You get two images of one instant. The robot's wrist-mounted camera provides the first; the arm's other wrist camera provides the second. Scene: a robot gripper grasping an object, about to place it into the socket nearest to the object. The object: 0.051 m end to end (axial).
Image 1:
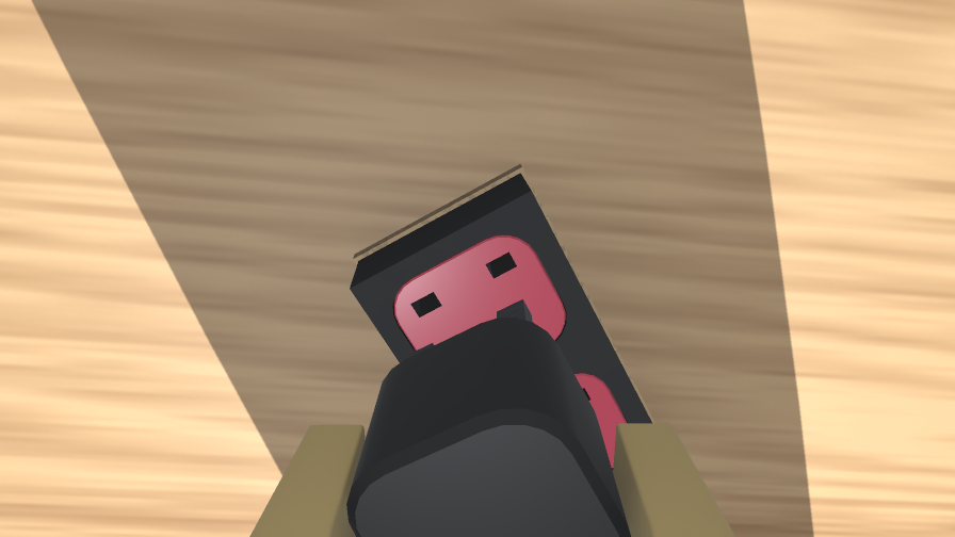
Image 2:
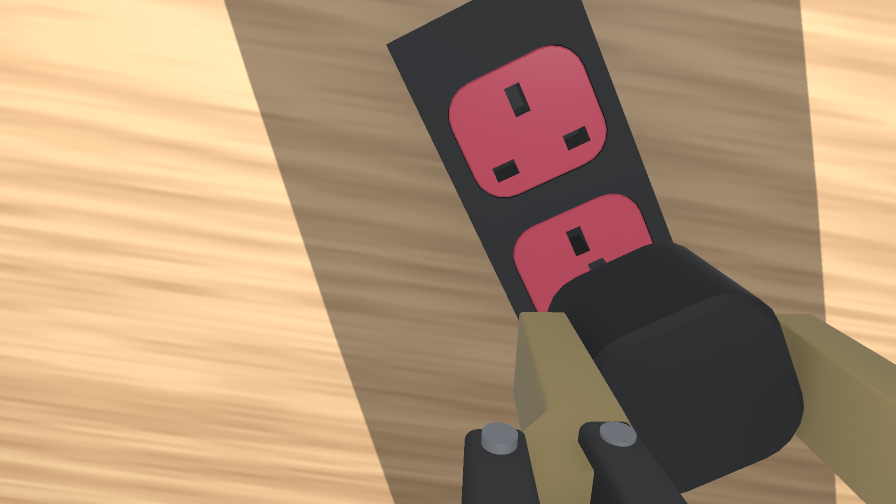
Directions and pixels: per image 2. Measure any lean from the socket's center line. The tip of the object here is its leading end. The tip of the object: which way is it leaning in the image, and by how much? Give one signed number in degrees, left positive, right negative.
4°

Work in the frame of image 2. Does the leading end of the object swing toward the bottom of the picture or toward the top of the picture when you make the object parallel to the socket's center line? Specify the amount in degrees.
0°

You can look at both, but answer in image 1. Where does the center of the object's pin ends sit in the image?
(489, 367)

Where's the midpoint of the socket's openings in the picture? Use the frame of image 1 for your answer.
(480, 314)

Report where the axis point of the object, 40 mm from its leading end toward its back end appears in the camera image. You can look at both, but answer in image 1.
(490, 490)

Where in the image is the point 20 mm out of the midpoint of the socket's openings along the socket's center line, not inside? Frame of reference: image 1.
(486, 350)

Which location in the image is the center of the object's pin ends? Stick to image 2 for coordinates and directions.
(609, 297)

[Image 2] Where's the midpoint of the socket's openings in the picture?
(587, 262)

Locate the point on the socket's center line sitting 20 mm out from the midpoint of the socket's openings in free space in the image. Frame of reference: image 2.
(602, 286)

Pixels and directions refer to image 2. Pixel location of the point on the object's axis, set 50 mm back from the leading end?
(697, 404)

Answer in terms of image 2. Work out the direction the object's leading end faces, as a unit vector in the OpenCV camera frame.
[-0.06, -0.31, 0.95]

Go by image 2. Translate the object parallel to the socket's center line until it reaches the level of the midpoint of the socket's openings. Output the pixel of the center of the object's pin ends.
(587, 262)

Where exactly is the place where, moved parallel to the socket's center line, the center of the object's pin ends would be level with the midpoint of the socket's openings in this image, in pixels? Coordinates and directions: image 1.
(480, 314)
